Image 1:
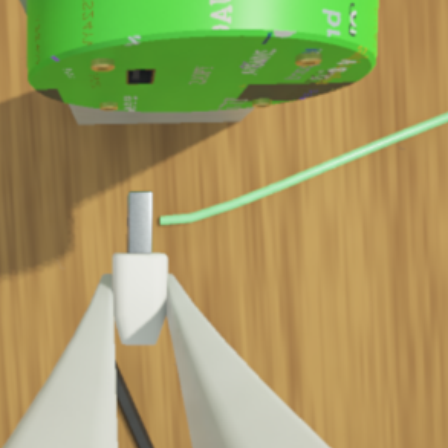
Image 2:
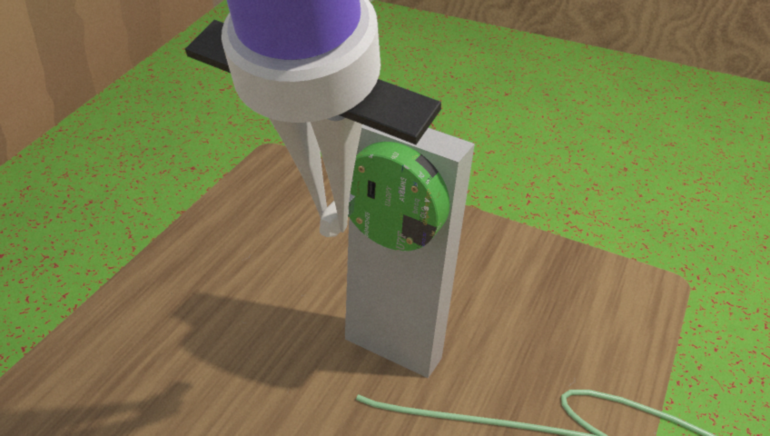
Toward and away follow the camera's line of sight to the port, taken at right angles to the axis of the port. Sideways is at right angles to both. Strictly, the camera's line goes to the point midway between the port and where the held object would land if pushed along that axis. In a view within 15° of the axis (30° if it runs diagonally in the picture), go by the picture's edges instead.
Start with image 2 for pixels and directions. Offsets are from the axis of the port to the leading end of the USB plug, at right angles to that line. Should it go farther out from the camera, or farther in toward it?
Farther out from the camera, 4 mm.
